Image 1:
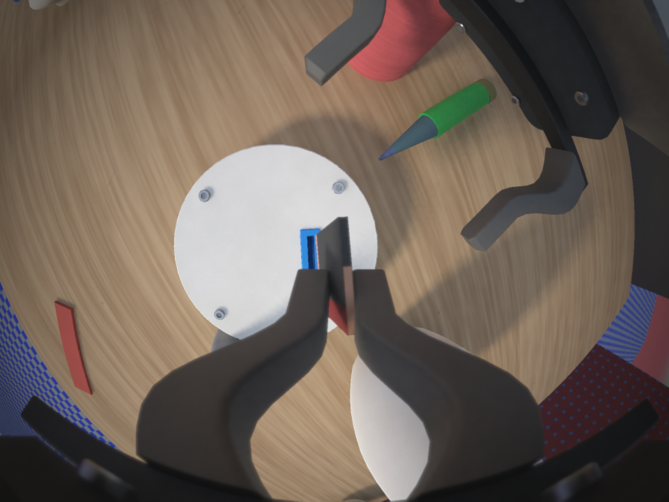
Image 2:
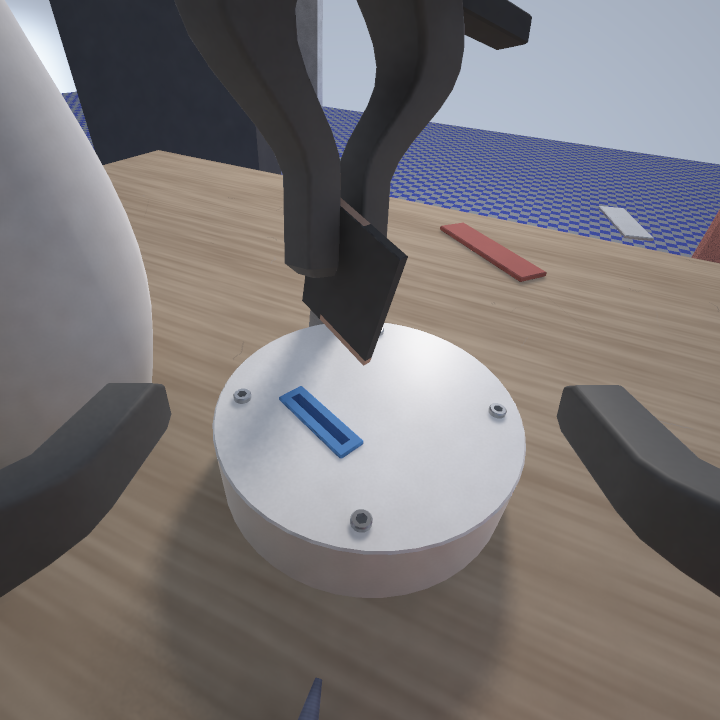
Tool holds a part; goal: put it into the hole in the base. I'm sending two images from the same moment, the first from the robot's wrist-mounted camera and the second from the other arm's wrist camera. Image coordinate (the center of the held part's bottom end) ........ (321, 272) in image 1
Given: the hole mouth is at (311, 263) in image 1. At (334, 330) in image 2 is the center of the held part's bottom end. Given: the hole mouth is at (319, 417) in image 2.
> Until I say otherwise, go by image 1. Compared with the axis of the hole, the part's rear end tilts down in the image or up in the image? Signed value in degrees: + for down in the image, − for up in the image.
-15
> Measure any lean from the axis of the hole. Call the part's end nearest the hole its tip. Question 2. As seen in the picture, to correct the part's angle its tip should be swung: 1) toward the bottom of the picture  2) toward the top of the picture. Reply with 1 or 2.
2
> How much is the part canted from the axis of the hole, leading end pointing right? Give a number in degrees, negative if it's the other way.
-3
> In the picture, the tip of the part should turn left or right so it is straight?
right
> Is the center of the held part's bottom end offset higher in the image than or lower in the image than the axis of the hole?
higher
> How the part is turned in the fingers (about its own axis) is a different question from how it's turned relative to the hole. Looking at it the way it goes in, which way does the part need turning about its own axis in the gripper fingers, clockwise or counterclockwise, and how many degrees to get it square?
5° clockwise
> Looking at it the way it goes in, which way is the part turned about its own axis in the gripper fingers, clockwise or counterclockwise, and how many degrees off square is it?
5° counterclockwise
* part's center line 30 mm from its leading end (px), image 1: (345, 276)
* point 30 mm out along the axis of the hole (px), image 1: (319, 285)
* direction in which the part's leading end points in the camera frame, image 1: [-0.23, 0.04, 0.97]
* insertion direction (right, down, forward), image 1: [-0.18, -0.23, 0.96]
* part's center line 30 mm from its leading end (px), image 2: (358, 228)
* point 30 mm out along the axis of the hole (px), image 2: (319, 338)
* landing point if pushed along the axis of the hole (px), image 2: (331, 430)
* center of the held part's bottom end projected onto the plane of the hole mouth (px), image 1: (311, 249)
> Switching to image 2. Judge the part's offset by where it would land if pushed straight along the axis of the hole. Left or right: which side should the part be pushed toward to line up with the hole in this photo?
left
